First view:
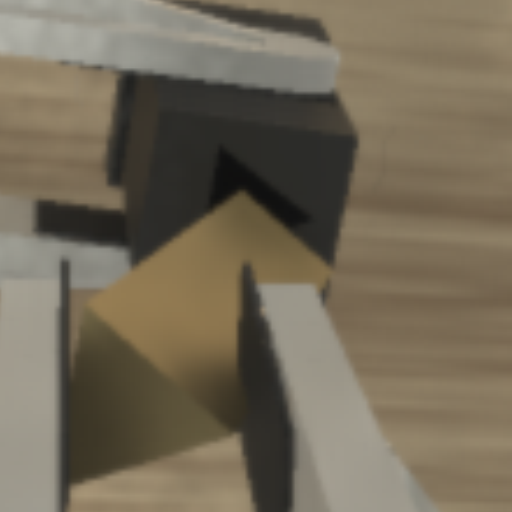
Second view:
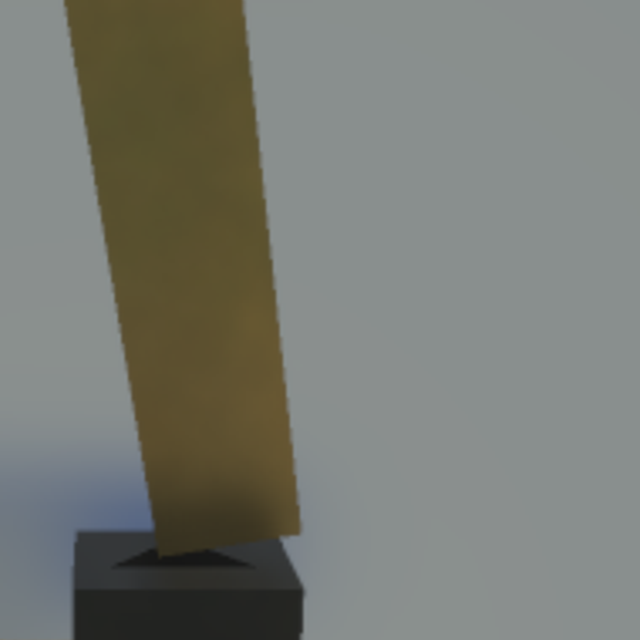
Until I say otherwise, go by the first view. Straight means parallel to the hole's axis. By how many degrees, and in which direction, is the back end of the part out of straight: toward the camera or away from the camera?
14.7°, toward the camera
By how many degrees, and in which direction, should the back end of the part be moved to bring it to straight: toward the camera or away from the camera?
14.7°, away from the camera
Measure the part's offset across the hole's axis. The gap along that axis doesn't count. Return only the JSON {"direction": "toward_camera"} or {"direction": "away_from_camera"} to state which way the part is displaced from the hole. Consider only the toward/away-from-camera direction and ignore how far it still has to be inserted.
{"direction": "away_from_camera"}
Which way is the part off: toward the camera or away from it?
Away from the camera, 5 mm.
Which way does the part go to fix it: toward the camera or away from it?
Toward the camera, 5 mm.
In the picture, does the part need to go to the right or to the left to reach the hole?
It needs to go to the left.
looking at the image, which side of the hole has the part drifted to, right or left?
right
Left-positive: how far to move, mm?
1 mm
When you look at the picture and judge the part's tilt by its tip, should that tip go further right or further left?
The tip should go further left.
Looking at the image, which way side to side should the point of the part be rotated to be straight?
Left
